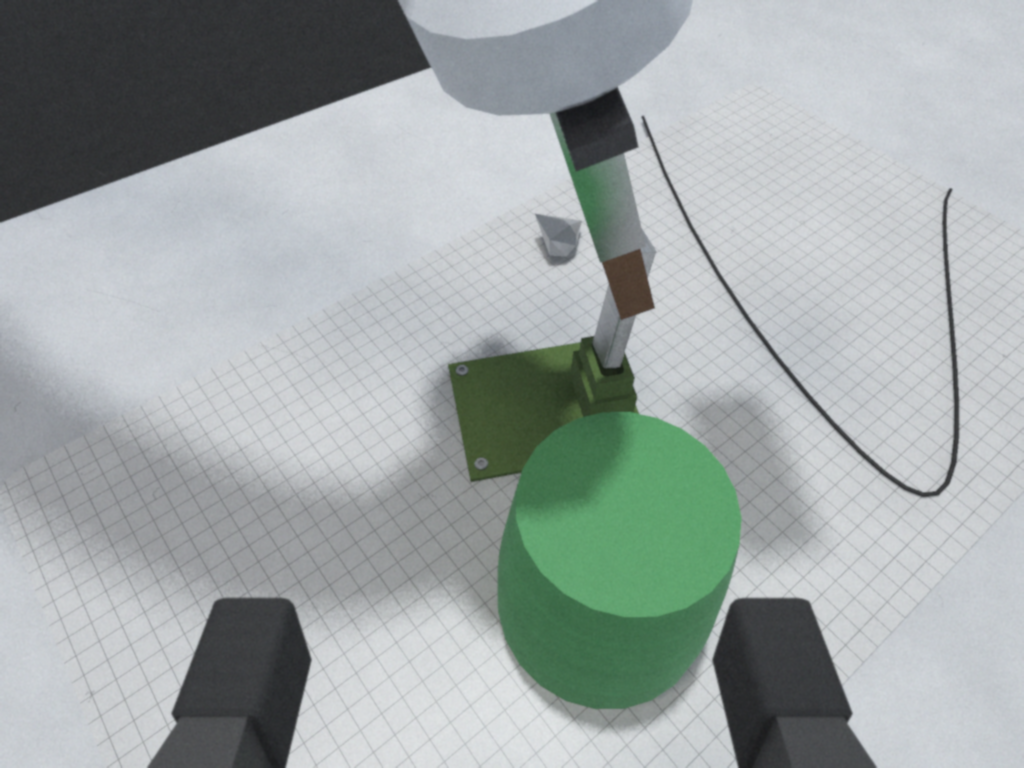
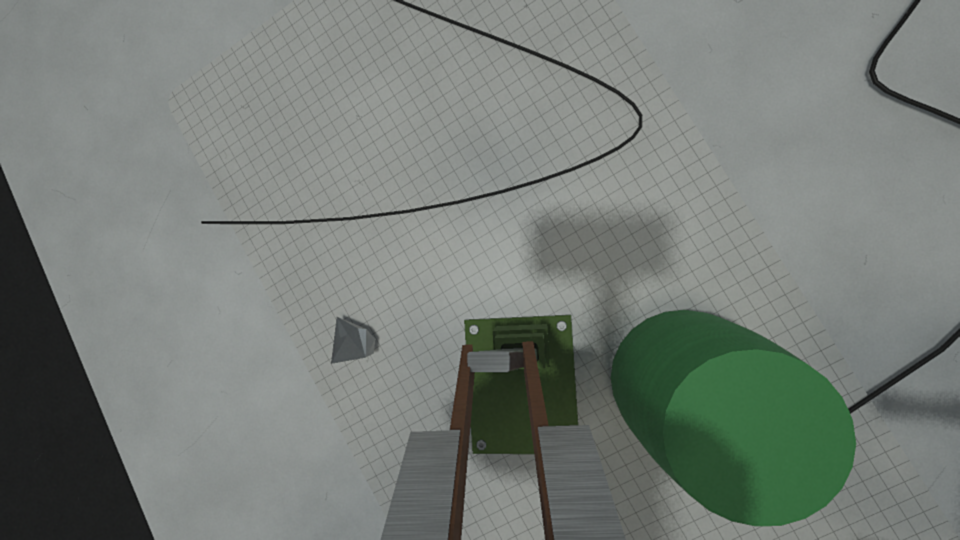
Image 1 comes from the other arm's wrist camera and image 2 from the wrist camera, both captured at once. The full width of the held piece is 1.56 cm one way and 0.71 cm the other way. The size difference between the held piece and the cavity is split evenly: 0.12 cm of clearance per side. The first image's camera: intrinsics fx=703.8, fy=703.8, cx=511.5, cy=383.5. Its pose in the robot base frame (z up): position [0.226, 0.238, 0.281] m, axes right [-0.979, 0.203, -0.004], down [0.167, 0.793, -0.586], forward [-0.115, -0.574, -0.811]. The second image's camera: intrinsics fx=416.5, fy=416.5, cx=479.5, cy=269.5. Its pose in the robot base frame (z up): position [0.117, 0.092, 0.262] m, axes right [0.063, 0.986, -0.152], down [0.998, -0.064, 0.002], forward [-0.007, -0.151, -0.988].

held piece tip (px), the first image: (606, 354)
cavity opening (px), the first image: (607, 357)
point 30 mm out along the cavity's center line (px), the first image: (616, 305)
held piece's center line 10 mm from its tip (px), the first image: (611, 334)
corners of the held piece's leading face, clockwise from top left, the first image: (591, 341), (608, 340), (621, 367), (603, 368)
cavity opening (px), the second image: (519, 353)
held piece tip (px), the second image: (520, 356)
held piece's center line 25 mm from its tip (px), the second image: (507, 358)
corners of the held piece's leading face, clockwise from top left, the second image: (504, 348), (536, 348), (537, 363), (504, 364)
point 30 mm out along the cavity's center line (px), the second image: (515, 367)
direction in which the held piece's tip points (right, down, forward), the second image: [0.31, 0.16, 0.94]
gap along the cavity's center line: 2.9 mm
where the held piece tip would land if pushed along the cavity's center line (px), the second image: (520, 355)
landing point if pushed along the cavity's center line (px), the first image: (605, 358)

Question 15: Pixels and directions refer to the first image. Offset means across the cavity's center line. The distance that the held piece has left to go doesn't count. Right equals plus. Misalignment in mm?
-0.7 mm

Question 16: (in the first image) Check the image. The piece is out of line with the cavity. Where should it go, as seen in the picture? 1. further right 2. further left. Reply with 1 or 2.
1

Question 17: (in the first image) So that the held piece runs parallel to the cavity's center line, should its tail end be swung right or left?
left

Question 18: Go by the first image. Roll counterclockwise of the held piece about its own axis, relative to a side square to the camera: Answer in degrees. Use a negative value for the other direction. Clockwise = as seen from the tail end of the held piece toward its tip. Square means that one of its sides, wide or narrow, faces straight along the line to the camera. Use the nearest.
28

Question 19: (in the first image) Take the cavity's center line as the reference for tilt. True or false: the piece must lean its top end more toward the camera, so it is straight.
True

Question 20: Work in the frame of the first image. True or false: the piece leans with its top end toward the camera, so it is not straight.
False

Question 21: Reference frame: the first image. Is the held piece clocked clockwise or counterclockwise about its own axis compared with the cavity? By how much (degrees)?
0°

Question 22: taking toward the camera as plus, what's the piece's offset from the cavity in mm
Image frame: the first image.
+0.9 mm

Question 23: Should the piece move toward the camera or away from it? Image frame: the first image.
away

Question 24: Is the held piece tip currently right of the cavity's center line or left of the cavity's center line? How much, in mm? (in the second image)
0.6 mm right
